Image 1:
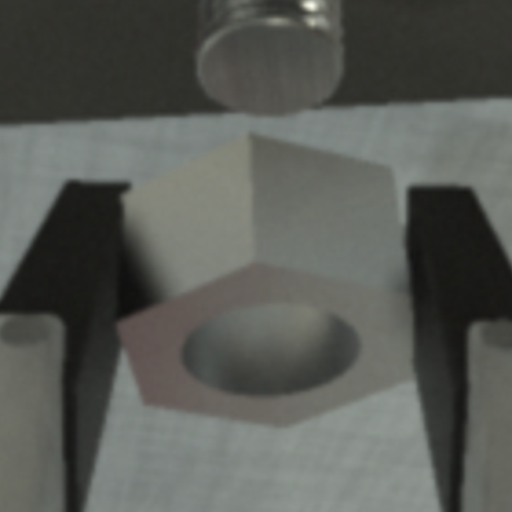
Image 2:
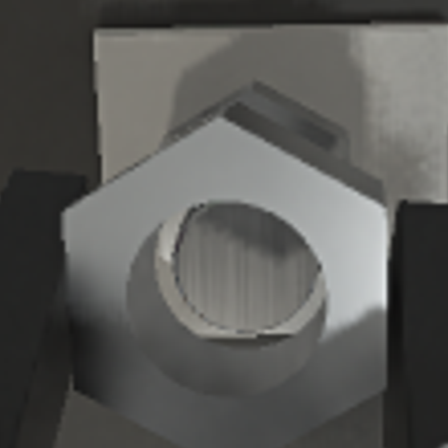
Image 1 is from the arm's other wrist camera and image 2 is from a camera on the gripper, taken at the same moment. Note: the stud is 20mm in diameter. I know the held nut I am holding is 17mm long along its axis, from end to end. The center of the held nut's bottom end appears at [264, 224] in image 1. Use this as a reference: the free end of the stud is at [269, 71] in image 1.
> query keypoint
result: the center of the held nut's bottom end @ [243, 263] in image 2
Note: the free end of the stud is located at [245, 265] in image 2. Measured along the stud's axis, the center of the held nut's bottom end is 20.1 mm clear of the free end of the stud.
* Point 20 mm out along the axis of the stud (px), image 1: [266, 194]
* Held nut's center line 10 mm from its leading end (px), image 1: [268, 297]
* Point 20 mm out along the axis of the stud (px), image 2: [238, 310]
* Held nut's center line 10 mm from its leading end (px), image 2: [234, 284]
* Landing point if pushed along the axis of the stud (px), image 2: [249, 223]
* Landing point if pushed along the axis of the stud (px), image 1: [267, 100]
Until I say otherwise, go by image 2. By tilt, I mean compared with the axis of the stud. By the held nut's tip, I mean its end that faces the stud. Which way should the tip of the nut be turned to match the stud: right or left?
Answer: Left
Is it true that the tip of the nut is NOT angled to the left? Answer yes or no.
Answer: yes
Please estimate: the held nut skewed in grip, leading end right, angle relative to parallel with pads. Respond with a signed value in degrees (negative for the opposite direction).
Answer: 3
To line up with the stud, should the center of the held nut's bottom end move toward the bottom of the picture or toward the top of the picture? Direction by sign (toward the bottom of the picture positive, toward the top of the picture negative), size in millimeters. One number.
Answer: 5.7
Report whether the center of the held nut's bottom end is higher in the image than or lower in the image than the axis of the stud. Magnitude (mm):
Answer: Higher, 5.7 mm
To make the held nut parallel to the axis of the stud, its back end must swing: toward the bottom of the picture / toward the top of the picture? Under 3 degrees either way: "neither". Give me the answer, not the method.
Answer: neither
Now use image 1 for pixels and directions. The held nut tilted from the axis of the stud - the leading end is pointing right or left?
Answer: Left
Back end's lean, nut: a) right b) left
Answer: a
